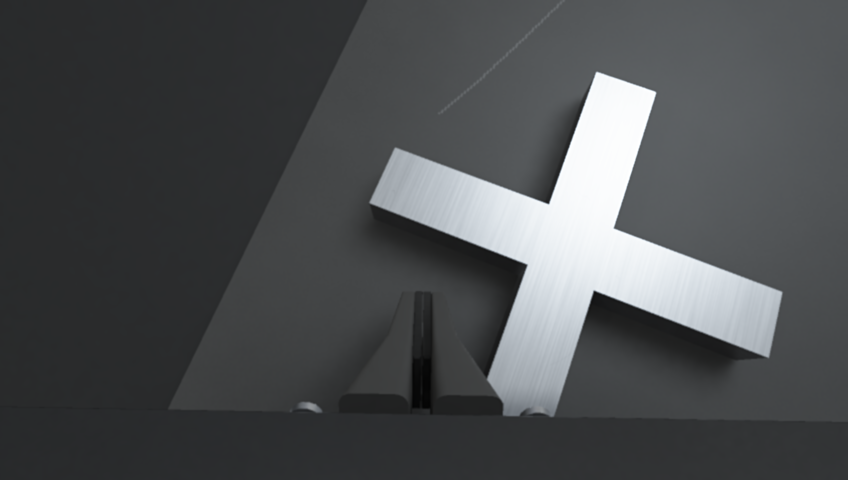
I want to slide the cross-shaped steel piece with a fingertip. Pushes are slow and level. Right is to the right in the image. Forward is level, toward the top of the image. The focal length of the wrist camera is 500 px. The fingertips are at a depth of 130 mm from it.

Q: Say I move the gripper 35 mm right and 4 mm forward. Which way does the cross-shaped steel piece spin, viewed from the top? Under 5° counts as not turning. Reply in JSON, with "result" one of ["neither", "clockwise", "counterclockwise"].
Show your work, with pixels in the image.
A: The push goes from (422, 314) to (555, 298).
In the image, it goes mostly right.
The center of mass is at (563, 252).
The push's line passes below the center of mass.
Pushing right, below the center of mass, turns it counterclockwise.
Answer: {"result": "counterclockwise"}

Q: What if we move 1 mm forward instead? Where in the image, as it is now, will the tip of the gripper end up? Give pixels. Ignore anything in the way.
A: (422, 310)

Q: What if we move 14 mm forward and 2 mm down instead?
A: (422, 264)

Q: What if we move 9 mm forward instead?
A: (422, 280)
